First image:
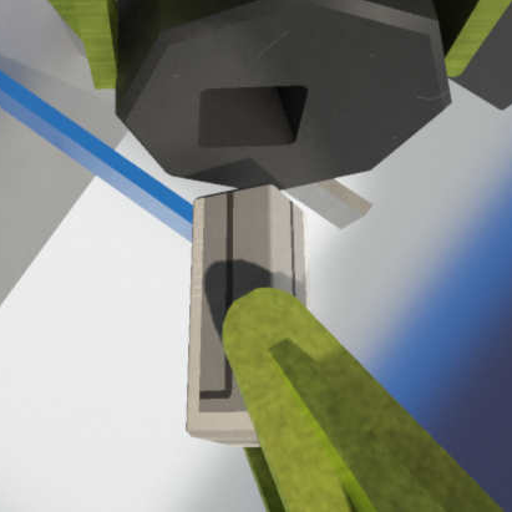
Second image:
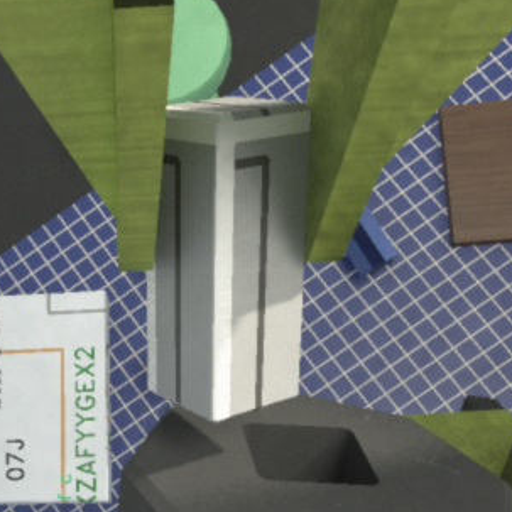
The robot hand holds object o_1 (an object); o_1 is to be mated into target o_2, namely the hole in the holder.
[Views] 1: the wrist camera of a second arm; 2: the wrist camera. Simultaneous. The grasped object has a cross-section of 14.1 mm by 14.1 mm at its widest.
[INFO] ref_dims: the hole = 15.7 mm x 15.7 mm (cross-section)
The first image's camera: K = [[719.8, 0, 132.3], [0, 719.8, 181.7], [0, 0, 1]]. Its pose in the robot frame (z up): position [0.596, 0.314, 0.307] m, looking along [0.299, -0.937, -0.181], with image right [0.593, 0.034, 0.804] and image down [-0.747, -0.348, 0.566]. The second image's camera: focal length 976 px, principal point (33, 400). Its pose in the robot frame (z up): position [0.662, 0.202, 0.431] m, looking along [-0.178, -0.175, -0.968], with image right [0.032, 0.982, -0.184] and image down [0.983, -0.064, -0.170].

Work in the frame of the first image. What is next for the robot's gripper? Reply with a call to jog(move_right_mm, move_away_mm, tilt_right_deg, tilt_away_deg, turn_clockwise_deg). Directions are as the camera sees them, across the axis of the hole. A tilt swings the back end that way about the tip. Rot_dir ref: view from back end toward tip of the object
jog(1.2, -12.6, 5, -5, 32)
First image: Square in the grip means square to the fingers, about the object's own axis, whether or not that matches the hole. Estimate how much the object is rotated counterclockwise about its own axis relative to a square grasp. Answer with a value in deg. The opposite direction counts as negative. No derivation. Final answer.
32
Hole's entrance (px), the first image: (250, 118)
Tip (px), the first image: (250, 203)
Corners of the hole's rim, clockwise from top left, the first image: (200, 88), (309, 84), (294, 145), (198, 148)
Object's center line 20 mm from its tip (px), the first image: (251, 325)
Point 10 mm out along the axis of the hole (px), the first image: (255, 174)
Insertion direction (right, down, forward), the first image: [0.00, -0.86, 0.51]
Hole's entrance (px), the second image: (307, 452)
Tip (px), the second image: (221, 396)
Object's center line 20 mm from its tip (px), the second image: (223, 245)
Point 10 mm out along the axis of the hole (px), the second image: (320, 385)
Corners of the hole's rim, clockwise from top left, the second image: (240, 422), (351, 428), (382, 486), (259, 479)
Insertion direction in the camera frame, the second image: [-0.04, 0.89, 0.45]
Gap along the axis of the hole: 8.0 mm
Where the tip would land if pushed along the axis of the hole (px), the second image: (214, 449)
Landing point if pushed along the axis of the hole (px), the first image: (246, 162)
